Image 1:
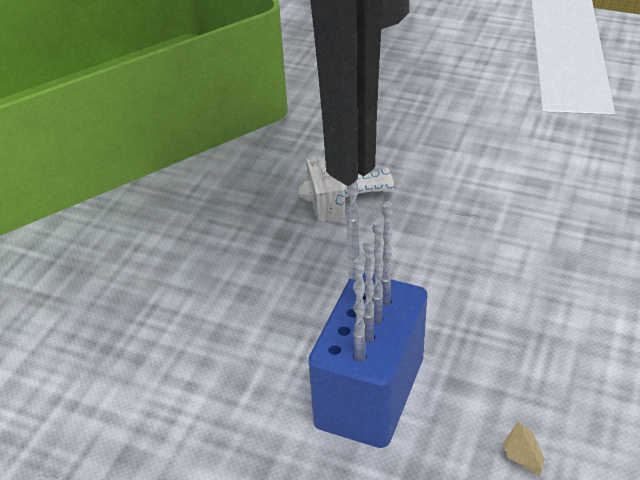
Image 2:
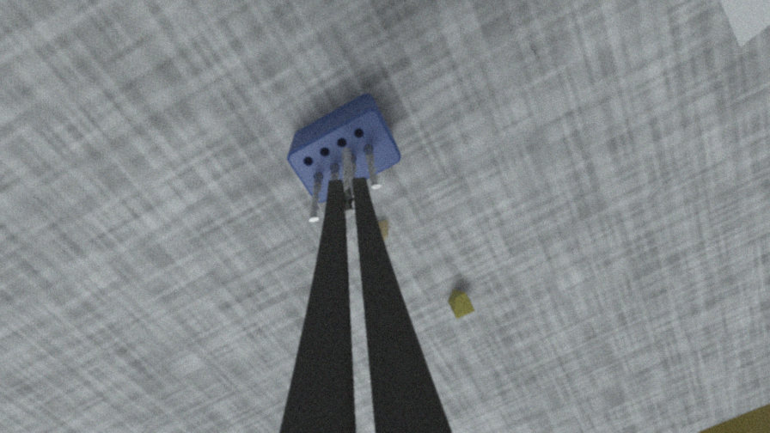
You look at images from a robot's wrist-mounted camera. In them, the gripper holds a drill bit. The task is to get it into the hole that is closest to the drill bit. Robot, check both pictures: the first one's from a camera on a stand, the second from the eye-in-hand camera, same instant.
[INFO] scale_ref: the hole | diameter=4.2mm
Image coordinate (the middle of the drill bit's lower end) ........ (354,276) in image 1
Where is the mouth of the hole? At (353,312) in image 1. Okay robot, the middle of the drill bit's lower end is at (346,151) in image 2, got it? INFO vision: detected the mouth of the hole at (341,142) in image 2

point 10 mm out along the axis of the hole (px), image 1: (352,292)
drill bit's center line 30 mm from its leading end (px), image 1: (352,209)
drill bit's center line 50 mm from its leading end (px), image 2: (349,199)
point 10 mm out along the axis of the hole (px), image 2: (342,149)
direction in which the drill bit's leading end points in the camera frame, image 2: [-0.10, -0.44, 0.89]
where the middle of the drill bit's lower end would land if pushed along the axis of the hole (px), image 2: (345,140)
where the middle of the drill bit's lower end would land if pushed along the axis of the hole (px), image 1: (354,308)
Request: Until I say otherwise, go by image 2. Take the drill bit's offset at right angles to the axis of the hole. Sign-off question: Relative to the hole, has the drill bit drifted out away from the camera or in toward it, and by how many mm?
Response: In toward the camera, 1 mm
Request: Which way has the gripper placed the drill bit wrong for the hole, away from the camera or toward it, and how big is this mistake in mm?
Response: Toward the camera, 1 mm.
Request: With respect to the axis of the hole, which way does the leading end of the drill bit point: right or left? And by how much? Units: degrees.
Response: 0°
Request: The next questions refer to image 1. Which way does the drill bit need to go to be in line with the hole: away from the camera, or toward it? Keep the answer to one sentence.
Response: It needs to go toward the camera.
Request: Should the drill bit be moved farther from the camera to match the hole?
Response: No
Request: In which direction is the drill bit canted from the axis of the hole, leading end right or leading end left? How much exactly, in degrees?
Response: 0°
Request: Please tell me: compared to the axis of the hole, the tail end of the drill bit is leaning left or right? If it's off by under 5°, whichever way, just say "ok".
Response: ok
